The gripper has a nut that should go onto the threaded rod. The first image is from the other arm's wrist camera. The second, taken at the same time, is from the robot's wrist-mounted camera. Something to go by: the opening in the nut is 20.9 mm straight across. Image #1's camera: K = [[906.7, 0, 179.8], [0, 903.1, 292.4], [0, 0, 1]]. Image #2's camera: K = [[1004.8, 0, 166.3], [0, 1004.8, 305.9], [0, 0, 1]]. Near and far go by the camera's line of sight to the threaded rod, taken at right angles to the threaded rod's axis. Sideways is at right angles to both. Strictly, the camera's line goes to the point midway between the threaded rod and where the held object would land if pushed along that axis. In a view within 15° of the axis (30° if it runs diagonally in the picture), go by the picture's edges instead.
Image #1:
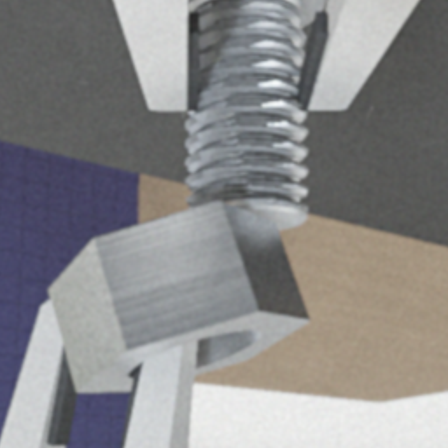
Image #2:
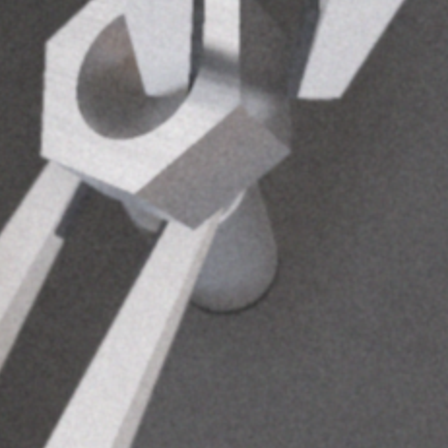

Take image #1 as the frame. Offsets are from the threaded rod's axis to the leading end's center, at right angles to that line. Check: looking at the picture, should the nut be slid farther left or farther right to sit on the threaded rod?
Farther right
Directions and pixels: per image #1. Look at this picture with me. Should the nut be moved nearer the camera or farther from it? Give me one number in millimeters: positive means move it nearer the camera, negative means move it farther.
-3.7 mm
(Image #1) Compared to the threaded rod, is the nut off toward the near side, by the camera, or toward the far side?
Toward the near side, 3.7 mm.
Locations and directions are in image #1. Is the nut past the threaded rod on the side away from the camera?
No
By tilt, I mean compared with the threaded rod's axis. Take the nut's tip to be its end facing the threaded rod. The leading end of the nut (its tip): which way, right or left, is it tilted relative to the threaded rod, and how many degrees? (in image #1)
Left, 17°
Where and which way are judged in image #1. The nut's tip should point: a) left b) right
b
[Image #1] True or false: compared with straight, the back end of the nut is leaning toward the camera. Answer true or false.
true
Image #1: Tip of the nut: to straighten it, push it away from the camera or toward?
Toward
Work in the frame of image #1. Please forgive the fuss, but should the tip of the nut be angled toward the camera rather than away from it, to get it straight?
Yes
